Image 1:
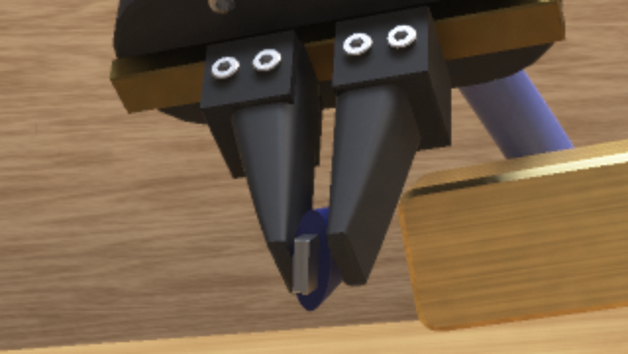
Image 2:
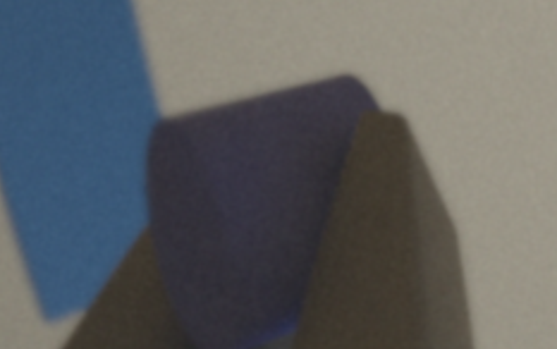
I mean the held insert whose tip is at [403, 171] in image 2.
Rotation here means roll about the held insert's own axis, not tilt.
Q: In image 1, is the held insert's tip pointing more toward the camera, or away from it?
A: toward
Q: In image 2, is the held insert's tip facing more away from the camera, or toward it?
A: away
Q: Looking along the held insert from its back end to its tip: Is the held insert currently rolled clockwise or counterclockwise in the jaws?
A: counterclockwise
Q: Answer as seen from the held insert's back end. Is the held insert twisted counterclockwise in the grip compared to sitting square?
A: yes
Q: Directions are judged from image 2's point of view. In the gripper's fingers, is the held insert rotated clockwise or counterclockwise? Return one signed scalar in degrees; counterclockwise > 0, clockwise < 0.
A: 11
